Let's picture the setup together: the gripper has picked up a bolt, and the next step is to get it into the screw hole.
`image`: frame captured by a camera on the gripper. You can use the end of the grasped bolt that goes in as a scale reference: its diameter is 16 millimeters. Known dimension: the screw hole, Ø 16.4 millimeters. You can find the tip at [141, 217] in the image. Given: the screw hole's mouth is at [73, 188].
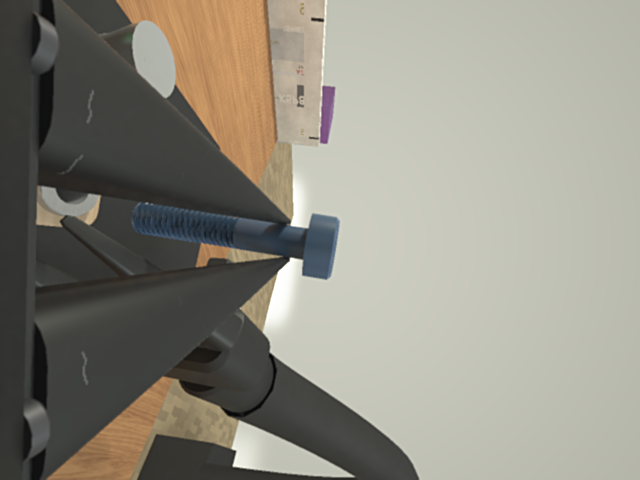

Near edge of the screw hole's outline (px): [55, 185]
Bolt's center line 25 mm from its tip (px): [192, 225]
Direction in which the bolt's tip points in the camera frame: [-0.99, -0.16, 0.02]
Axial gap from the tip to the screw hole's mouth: 38.3 mm
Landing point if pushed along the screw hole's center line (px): [73, 208]
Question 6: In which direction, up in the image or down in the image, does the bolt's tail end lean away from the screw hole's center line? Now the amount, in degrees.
Down, 3°
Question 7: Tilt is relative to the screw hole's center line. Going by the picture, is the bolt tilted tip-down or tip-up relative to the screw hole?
tip-up
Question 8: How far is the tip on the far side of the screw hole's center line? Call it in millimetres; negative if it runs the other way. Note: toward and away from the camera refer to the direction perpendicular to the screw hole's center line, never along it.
0.6
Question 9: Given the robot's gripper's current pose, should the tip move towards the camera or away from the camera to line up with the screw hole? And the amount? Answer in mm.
Towards, 0.6 mm
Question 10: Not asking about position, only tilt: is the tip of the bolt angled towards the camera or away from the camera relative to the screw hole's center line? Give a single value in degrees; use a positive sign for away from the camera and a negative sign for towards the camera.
-6
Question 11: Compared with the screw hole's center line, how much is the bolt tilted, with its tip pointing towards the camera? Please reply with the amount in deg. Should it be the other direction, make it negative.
6
